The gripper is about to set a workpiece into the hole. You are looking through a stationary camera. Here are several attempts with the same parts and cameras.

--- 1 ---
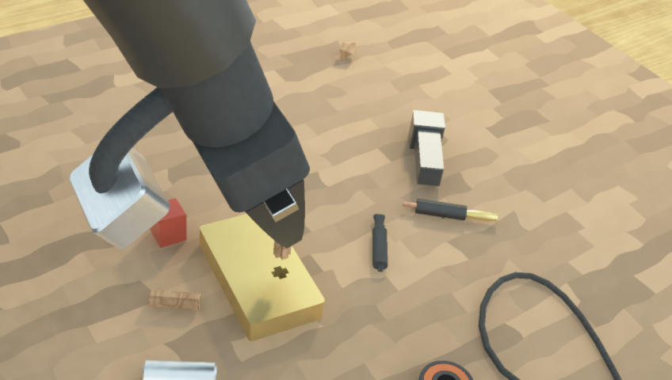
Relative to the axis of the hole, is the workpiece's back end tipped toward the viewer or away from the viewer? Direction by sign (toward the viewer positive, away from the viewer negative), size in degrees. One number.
0

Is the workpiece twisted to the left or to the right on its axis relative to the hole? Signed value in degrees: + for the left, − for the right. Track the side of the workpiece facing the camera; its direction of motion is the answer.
0

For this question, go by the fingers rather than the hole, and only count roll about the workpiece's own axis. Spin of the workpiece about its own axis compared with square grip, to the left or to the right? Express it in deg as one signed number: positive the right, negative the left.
0

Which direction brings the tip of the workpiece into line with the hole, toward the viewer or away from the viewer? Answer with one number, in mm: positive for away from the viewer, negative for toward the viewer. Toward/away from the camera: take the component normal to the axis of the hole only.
0.0

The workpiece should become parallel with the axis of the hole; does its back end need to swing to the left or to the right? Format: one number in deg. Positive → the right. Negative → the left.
0

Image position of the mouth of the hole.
(280, 272)

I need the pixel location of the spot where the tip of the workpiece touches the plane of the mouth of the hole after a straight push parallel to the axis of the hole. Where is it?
(280, 272)

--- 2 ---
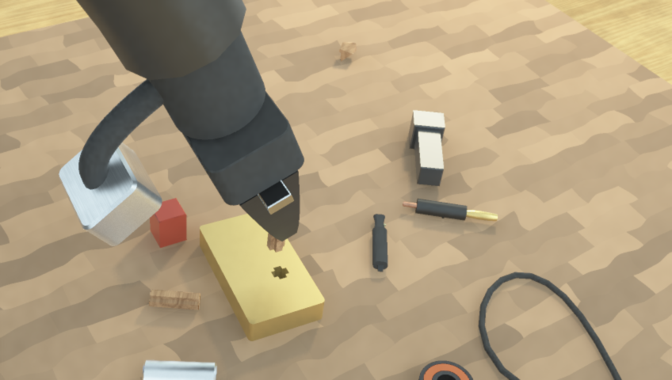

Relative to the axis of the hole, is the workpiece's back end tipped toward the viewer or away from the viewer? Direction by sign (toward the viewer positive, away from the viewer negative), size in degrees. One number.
2

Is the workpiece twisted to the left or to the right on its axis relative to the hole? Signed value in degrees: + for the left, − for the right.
-2

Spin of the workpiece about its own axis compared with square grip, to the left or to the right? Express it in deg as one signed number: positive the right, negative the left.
0

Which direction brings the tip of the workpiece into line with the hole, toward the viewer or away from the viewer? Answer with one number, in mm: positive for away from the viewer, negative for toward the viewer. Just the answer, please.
2.0

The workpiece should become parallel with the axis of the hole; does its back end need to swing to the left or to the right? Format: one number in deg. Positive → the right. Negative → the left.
-1

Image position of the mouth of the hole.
(280, 272)

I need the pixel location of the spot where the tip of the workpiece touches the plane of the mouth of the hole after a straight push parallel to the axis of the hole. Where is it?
(273, 274)

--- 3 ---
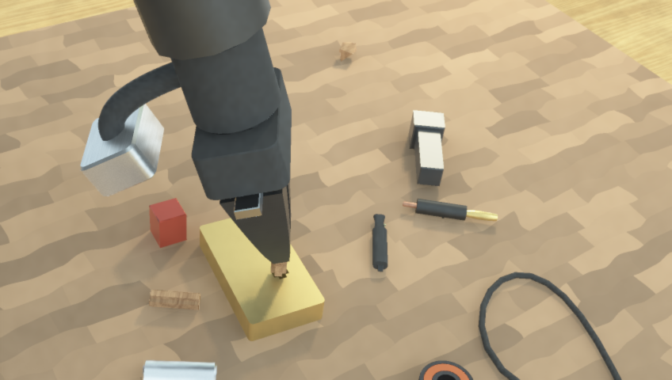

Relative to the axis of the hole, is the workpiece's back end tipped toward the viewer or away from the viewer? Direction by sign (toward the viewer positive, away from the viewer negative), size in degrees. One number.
0

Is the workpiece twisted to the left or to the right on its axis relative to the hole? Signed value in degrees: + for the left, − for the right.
26

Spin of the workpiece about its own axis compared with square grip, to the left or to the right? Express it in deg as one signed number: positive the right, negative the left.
-1

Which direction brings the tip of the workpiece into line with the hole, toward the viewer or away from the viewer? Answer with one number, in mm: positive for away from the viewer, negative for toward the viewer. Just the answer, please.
0.6

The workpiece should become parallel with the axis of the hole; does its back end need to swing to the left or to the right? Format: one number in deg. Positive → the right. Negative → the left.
0

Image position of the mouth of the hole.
(280, 272)

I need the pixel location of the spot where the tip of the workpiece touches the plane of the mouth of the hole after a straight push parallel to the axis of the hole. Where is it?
(278, 273)

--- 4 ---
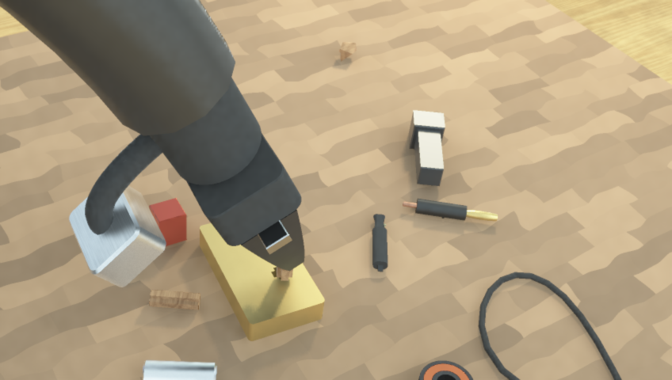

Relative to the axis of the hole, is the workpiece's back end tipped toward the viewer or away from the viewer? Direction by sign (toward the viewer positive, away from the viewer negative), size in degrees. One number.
0

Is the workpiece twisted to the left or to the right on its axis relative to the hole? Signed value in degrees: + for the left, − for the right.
22

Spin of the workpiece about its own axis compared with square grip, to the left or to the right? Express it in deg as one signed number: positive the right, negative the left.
-22

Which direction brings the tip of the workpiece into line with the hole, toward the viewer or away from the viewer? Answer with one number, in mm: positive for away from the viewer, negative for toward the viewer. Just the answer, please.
3.9

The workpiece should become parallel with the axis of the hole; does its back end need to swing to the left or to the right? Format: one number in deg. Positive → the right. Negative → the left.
0

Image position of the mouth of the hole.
(280, 272)

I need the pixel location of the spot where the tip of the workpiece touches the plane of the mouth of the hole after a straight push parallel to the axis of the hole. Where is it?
(284, 277)

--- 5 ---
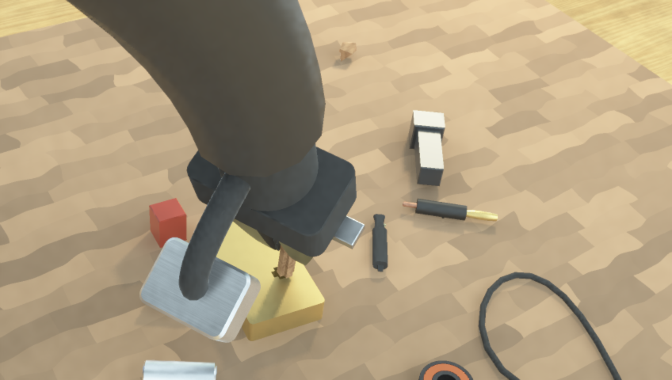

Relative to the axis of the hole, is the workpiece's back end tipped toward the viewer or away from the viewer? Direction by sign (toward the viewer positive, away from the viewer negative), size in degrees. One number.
3

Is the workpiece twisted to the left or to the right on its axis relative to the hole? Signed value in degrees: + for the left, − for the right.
-4

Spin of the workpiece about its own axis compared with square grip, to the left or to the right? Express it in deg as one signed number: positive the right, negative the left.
-31

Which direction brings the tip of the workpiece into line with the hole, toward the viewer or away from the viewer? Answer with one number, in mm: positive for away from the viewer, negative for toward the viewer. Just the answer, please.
1.7

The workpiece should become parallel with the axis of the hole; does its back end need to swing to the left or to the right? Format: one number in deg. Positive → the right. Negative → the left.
-2

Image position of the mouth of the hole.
(280, 272)

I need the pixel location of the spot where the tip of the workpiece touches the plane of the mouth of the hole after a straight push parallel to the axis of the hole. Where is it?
(285, 275)

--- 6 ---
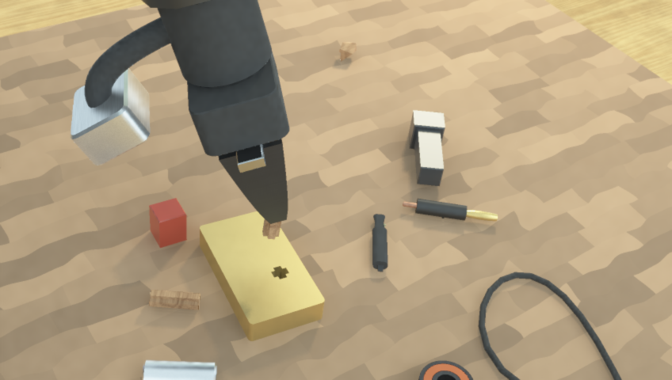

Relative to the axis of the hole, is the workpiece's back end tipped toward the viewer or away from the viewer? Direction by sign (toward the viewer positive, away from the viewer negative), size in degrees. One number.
-5

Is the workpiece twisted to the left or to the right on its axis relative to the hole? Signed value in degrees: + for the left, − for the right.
18

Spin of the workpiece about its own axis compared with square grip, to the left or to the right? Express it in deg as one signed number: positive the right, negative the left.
0

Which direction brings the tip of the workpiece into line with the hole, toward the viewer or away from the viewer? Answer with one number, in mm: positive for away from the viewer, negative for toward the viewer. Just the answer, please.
-8.2

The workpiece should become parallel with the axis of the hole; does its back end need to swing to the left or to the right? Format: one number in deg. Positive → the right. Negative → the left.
-4

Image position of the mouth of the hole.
(280, 272)

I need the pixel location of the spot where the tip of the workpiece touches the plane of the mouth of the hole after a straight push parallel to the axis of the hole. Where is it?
(268, 262)

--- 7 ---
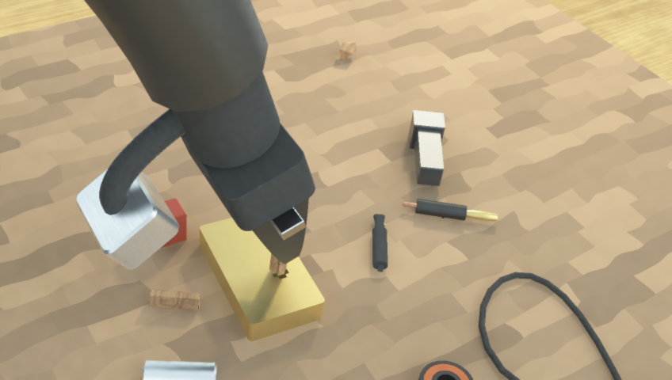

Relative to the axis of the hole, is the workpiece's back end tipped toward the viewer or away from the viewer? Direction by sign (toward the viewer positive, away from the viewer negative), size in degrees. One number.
-1

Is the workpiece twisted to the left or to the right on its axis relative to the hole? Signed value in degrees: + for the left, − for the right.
-4

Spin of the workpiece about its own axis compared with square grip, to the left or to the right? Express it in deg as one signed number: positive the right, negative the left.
0

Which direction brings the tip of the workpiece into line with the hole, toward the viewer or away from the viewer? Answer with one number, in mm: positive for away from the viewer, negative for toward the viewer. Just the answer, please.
-0.3

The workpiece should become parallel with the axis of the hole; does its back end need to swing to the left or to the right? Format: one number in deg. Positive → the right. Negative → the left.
-2

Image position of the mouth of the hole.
(280, 272)

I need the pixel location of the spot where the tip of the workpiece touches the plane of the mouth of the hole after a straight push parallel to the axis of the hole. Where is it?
(277, 271)

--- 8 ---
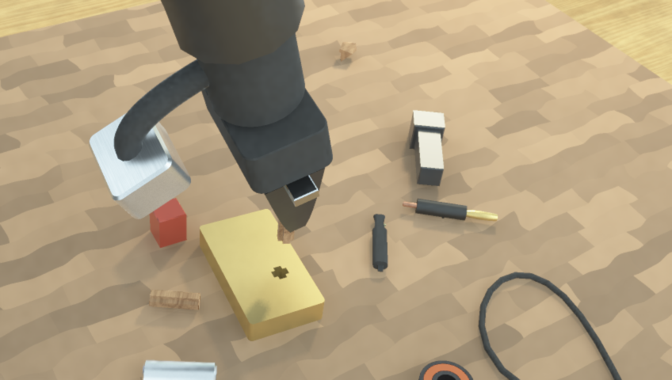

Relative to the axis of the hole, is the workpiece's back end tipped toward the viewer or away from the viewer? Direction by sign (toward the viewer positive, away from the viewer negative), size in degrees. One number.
0

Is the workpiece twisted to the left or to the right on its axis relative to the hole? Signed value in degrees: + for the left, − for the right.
16

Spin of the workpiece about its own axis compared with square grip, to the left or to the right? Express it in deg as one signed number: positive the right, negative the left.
-16

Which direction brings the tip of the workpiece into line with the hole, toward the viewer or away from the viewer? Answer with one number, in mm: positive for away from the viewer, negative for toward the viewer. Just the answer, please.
-7.9

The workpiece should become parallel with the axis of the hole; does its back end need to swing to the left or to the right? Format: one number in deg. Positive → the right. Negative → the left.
0

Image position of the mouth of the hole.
(280, 272)

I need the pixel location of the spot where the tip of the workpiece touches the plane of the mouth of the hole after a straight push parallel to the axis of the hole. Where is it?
(282, 263)
